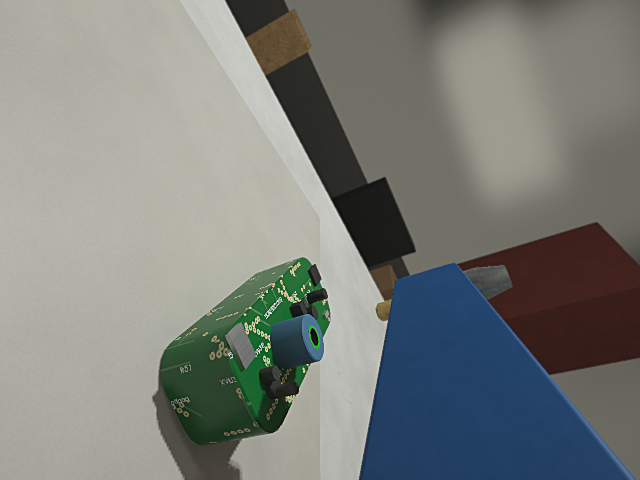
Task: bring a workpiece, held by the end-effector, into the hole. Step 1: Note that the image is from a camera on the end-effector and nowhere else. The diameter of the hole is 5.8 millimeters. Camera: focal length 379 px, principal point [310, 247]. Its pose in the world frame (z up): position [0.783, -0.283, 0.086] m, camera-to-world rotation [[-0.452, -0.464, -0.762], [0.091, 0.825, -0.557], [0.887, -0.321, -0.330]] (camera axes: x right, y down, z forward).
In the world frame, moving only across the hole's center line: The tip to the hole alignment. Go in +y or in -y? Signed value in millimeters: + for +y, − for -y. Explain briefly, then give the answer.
Move down in the image ≈ 1.8 mm, along [-0.39, 0.92, 0.00]
Move away from the camera ≈ 4.5 mm, along [-0.92, -0.39, 0.00]
y: 1.8 × 0.92 + 4.5 × -0.39 = -0.1 mm
So: -0.1
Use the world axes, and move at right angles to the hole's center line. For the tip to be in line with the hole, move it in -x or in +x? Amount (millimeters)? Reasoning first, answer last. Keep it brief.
Move down in the image ≈ 1.8 mm, along [-0.39, 0.92, 0.00]
Move away from the camera ≈ 4.5 mm, along [-0.92, -0.39, 0.00]
x: 1.8 × -0.39 + 4.5 × -0.92 = -4.8 mm
So: 4.8 mm -x
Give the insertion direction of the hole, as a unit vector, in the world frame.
[0.00, 0.00, -1.00]
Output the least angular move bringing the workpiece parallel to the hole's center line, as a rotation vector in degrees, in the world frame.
[1, -2, 0]
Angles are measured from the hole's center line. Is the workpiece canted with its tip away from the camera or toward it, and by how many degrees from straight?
Tip away from the camera, 2°
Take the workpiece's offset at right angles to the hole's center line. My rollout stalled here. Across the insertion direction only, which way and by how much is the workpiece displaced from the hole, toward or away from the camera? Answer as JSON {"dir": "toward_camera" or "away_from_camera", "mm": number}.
{"dir": "toward_camera", "mm": 4.5}
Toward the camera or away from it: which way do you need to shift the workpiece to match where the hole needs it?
Away
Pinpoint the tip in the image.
[378, 313]
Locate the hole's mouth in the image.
[314, 337]
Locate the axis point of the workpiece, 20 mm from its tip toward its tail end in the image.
[445, 293]
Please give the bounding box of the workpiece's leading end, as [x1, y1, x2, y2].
[375, 306, 380, 319]
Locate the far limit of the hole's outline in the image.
[317, 336]
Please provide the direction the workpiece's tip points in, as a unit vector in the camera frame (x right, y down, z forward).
[-0.87, 0.33, 0.36]
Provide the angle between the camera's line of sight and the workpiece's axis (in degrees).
75
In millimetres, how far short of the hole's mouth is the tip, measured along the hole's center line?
23.6 mm
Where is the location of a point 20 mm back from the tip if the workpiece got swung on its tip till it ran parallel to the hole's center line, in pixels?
[446, 294]
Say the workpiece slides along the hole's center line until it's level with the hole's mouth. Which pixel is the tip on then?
[307, 332]
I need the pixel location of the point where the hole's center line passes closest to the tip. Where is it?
[383, 318]
